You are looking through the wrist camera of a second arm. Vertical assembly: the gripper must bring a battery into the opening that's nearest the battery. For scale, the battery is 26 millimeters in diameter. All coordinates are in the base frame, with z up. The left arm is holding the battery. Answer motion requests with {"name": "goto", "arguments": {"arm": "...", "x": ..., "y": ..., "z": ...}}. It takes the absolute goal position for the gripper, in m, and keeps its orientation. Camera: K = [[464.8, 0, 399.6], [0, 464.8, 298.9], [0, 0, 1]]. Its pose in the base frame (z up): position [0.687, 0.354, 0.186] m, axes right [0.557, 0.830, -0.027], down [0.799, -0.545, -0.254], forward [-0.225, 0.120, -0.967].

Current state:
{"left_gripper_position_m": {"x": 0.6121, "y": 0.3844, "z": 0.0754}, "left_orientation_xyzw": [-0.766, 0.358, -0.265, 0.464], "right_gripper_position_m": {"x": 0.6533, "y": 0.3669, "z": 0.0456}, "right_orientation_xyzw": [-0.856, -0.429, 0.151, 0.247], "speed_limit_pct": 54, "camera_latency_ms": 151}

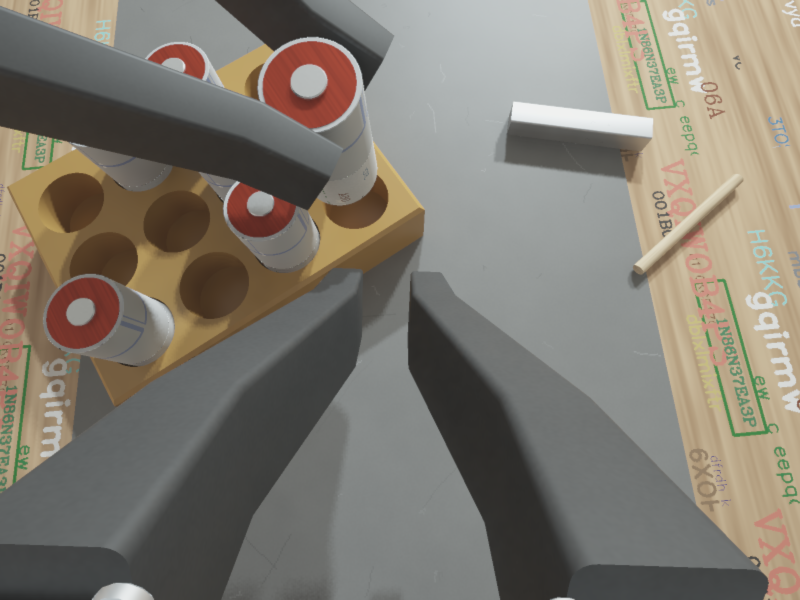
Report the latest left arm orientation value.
[-0.766, 0.358, -0.265, 0.464]

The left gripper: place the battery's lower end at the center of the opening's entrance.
{"name": "goto", "arguments": {"arm": "left", "x": 0.6106, "y": 0.3876, "z": 0.0486}}

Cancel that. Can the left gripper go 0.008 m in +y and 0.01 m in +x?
{"name": "goto", "arguments": {"arm": "left", "x": 0.6221, "y": 0.3924, "z": 0.0754}}
